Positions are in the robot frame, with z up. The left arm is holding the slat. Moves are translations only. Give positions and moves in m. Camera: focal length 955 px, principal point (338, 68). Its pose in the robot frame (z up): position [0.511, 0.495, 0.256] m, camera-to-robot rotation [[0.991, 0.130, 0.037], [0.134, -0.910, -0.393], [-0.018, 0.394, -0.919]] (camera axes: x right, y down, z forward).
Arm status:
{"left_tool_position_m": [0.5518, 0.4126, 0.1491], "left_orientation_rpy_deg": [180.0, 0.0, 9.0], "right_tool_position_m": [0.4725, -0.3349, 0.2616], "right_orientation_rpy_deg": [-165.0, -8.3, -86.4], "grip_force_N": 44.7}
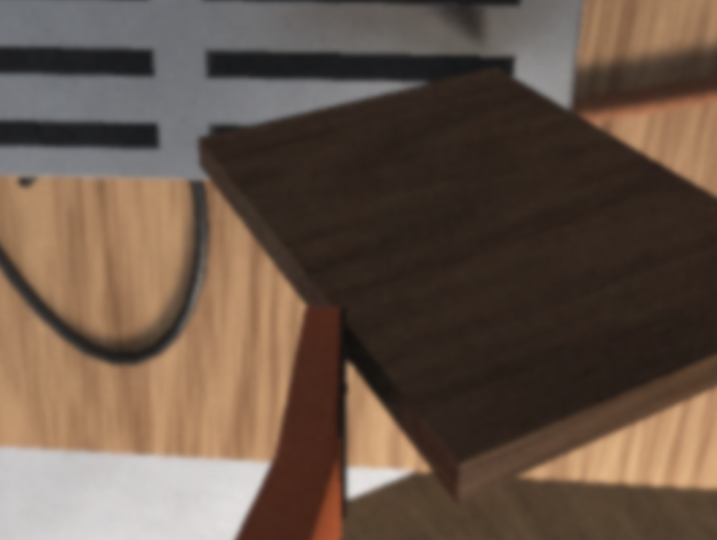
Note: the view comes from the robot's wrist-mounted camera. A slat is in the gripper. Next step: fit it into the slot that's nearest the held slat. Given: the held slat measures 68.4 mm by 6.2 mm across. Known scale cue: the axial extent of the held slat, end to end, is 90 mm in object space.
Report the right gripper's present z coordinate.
0.2616 m
